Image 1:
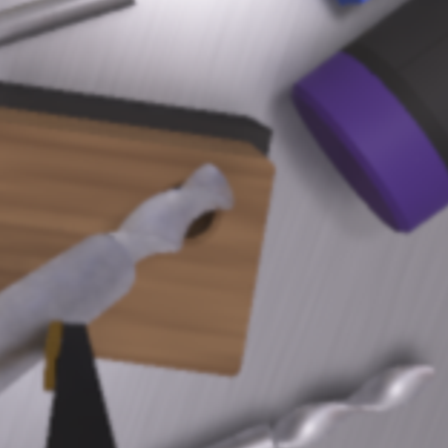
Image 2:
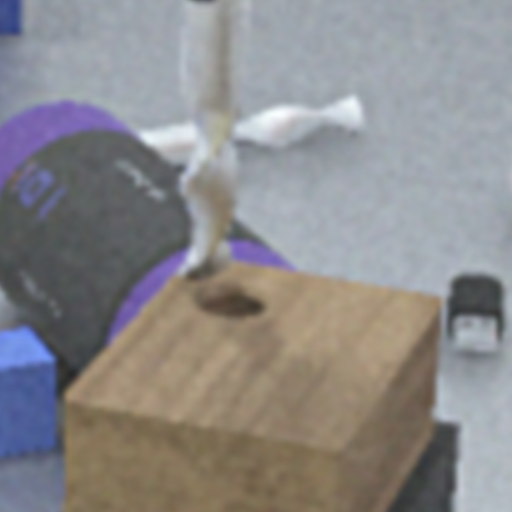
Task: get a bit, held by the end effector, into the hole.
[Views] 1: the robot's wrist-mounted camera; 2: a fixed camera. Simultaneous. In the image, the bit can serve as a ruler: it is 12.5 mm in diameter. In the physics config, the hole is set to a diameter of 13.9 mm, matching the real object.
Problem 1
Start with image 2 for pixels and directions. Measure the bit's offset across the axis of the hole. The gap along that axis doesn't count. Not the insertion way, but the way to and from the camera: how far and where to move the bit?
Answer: 8.0 mm closer to the camera
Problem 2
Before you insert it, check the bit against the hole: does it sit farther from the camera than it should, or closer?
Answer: Farther
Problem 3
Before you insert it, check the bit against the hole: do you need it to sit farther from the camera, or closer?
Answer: Closer
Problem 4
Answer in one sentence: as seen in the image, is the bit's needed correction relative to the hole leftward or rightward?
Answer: Its needed correction is rightward.
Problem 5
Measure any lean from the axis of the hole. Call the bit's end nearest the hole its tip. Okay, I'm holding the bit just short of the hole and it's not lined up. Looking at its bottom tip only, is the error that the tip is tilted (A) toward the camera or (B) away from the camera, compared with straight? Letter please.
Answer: B
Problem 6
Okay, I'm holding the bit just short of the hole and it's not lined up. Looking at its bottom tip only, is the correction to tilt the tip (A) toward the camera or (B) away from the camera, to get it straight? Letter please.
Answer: A
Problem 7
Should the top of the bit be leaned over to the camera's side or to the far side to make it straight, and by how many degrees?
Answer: To the far side, 29 degrees.
